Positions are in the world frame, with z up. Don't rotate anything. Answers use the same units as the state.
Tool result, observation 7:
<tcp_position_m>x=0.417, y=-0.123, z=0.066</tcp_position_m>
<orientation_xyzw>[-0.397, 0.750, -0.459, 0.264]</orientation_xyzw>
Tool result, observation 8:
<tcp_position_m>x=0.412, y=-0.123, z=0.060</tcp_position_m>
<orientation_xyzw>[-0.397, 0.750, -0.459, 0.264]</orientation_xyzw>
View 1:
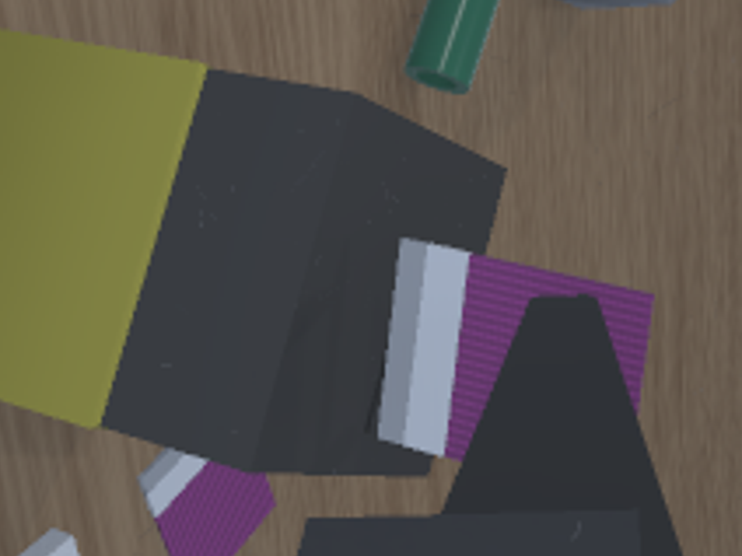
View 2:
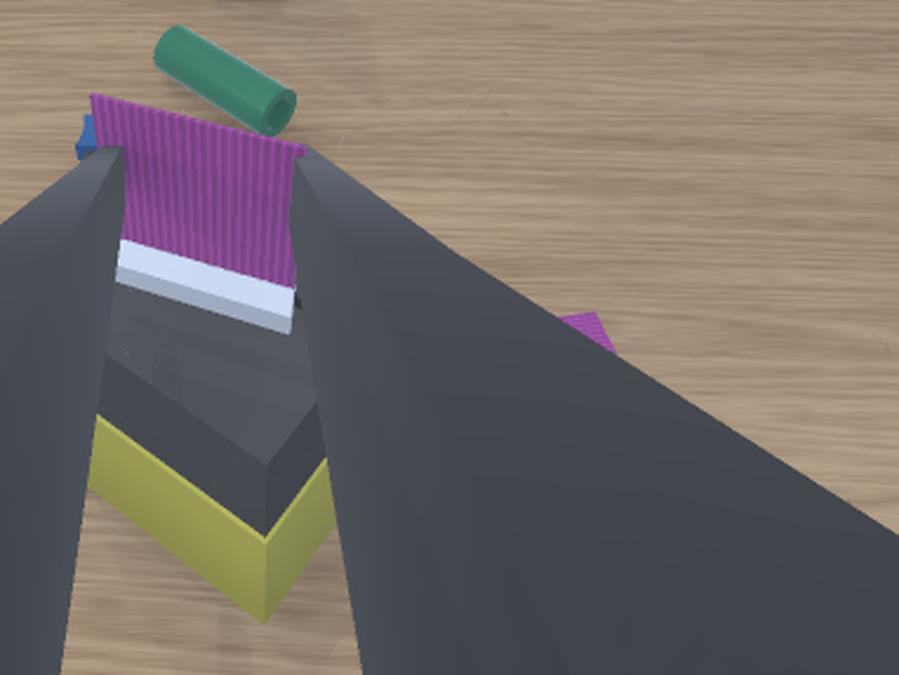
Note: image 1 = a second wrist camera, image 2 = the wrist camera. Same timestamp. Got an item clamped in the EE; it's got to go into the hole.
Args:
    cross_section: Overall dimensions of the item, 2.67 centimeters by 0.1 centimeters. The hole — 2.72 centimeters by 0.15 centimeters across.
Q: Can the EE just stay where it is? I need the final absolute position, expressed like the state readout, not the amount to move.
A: x=0.412, y=-0.123, z=0.060
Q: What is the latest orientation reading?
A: [-0.397, 0.750, -0.459, 0.264]
